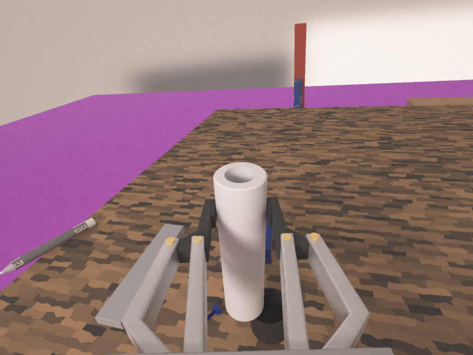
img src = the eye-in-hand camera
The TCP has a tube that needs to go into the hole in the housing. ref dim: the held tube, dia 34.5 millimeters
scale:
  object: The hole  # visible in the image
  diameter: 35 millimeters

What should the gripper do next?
Tilt the tube's back end 3.3 deg to the left and 2.7 deg further from the camera, pivoting on its tip. Shift the tube 22 mm to the right and 1 mm nearer to the camera. Then guide it straight in.

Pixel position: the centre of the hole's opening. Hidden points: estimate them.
(269, 305)

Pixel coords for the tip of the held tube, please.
(244, 302)

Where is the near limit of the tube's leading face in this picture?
(245, 321)

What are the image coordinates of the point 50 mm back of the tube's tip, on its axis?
(243, 265)

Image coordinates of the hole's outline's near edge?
(272, 323)

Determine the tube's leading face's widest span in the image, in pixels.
38 px

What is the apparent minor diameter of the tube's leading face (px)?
35 px

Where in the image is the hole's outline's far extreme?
(267, 288)

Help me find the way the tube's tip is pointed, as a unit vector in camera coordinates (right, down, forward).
[0.04, 0.85, 0.53]

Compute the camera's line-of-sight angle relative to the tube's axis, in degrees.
33.2 deg

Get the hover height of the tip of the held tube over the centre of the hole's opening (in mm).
4 mm

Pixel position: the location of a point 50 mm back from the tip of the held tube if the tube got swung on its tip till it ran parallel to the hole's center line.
(239, 263)

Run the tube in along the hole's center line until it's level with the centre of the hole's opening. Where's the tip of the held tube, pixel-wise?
(244, 305)

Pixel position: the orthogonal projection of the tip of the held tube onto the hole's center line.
(269, 302)
